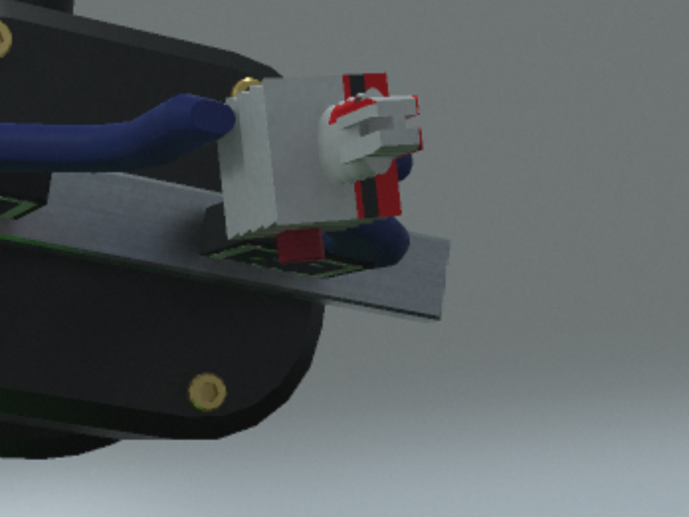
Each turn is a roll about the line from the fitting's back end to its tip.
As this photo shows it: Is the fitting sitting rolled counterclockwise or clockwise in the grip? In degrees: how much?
counterclockwise, 15.1 degrees

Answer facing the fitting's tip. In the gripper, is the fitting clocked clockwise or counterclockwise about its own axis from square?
counterclockwise

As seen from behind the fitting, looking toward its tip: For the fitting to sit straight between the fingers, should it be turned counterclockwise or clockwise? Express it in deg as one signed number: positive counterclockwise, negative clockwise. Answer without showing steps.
15.1
